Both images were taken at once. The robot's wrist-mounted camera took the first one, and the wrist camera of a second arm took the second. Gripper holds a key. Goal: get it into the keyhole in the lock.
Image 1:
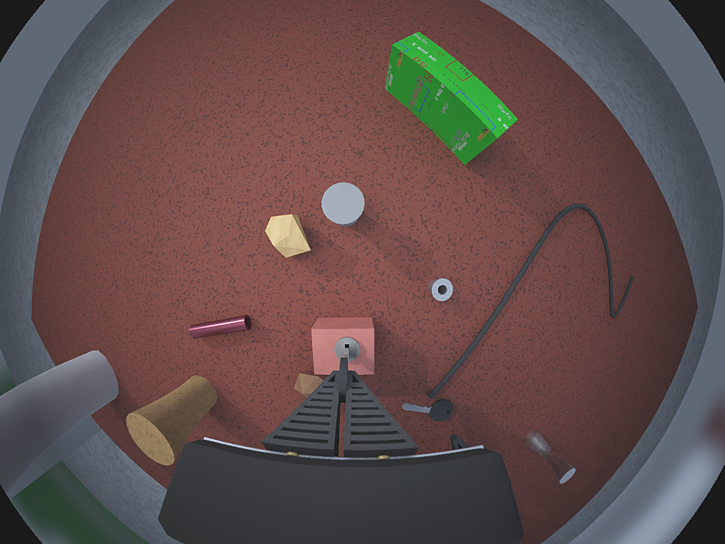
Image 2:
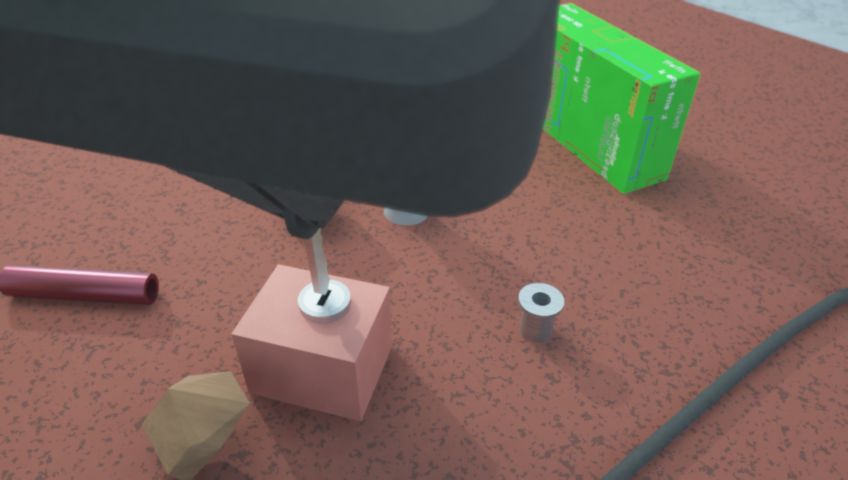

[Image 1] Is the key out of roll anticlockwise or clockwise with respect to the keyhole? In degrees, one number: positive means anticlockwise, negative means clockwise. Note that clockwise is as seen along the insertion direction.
-1
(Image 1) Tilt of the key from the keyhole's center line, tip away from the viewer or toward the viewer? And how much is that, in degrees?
1° toward
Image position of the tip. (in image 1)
(346, 351)
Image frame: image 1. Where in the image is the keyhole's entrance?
(347, 349)
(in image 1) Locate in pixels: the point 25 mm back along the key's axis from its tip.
(345, 367)
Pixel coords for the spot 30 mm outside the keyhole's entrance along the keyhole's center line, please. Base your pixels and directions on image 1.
(345, 367)
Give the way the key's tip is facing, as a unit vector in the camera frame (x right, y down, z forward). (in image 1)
[0.00, -0.09, 1.00]
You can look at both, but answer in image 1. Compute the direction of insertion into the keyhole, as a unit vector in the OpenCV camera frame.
[0.00, -0.07, 1.00]
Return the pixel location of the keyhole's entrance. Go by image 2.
(324, 297)
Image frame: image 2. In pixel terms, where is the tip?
(323, 291)
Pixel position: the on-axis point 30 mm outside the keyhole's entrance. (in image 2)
(314, 231)
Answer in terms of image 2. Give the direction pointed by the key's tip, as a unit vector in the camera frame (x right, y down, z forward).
[0.00, 0.75, 0.67]
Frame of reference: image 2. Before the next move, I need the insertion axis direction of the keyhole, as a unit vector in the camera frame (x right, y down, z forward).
[0.00, 0.76, 0.65]
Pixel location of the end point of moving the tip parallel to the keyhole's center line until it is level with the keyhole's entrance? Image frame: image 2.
(324, 297)
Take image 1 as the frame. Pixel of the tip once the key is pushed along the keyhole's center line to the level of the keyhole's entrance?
(347, 350)
